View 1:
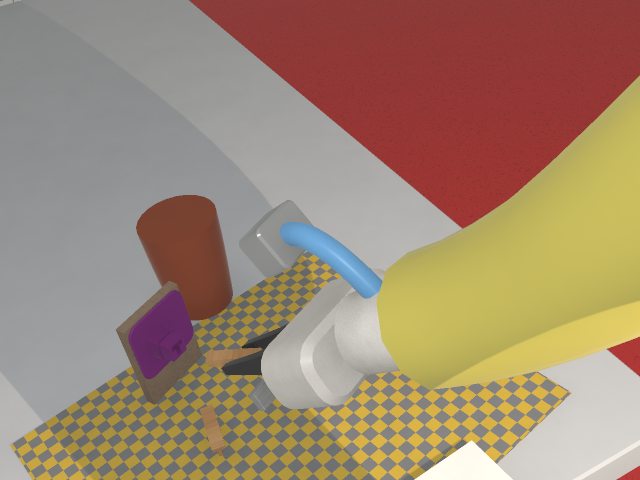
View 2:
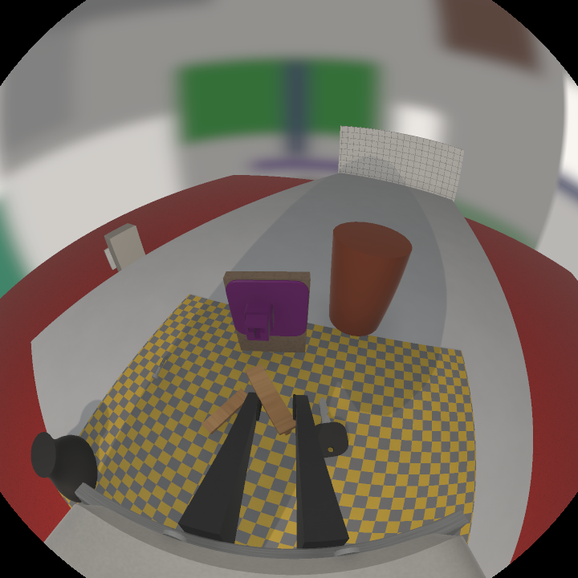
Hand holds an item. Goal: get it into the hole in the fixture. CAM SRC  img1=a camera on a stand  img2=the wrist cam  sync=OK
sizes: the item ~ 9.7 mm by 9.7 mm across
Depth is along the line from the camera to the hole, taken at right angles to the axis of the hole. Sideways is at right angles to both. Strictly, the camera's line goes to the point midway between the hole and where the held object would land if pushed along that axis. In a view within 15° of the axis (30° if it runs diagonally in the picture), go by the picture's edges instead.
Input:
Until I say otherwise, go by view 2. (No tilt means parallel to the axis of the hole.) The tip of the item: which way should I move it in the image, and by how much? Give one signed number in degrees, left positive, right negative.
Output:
-30°
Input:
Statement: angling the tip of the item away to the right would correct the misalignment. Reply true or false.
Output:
true
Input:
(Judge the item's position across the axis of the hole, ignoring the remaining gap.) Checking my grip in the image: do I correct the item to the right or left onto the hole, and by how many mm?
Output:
Left, 2 mm
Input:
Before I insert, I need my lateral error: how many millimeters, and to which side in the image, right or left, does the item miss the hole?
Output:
2 mm, right
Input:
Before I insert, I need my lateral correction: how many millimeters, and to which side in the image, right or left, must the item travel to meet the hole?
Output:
2 mm, left
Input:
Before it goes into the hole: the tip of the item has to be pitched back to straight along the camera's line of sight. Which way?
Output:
Toward the lens
